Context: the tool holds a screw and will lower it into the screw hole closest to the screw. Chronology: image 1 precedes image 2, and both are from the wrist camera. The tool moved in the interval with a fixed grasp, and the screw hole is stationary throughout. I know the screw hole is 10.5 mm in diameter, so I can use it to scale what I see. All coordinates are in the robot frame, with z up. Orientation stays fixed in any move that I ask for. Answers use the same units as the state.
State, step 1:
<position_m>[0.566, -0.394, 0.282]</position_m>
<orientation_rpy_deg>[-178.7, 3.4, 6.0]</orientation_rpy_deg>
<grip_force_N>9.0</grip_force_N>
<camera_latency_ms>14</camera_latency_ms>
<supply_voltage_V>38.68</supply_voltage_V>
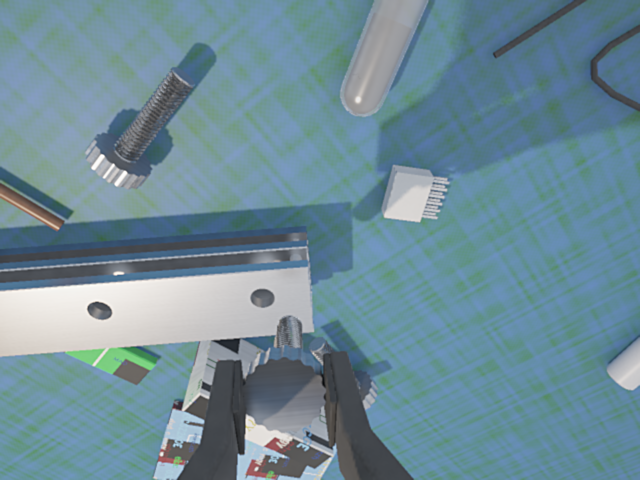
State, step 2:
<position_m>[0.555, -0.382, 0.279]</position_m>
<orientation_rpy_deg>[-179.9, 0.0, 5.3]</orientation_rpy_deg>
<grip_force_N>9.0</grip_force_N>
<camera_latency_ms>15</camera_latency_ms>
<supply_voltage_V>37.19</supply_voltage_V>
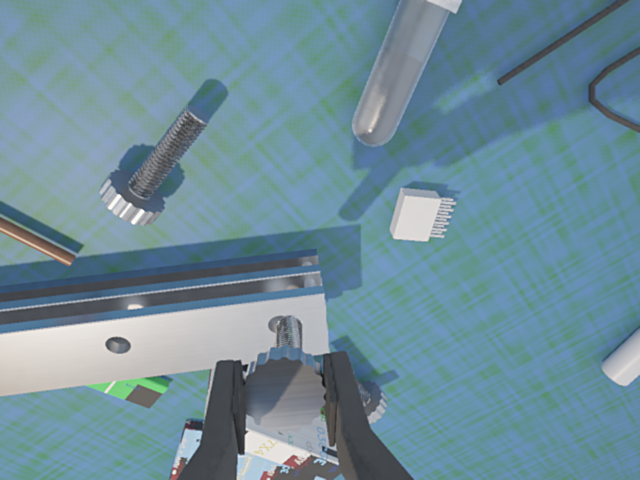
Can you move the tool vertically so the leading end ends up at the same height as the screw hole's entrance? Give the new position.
[0.555, -0.382, 0.262]
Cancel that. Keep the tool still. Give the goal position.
[0.555, -0.382, 0.279]
